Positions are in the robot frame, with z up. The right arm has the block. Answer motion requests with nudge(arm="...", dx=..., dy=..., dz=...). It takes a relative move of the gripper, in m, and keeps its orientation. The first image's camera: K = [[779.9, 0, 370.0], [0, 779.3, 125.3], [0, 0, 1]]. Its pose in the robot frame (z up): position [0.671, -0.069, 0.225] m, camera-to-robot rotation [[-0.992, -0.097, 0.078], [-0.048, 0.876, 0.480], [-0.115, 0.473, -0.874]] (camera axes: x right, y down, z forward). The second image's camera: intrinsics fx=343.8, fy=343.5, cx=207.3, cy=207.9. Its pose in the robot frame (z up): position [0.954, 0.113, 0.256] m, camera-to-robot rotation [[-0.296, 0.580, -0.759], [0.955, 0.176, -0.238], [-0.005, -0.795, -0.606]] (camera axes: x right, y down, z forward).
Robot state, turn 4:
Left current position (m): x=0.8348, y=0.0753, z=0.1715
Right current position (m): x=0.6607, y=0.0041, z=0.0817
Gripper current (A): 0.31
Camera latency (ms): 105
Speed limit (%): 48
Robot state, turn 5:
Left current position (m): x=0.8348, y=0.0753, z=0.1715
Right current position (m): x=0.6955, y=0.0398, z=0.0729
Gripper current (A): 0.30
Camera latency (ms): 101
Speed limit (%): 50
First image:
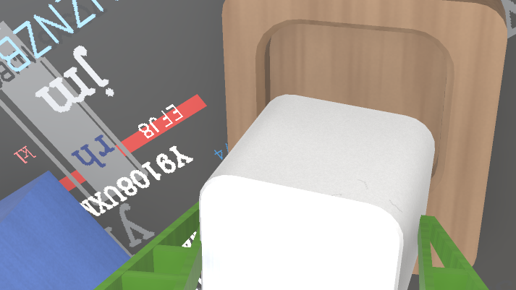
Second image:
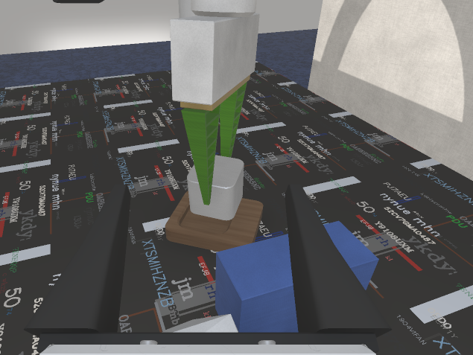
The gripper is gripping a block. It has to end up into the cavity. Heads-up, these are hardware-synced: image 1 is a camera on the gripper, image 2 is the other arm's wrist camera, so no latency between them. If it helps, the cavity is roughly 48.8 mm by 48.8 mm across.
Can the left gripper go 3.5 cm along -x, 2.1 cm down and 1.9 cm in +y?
nudge(arm="left", dx=-0.0350, dy=0.0190, dz=-0.0210)
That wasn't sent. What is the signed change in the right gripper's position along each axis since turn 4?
x=0.0348, y=0.0357, z=-0.0088
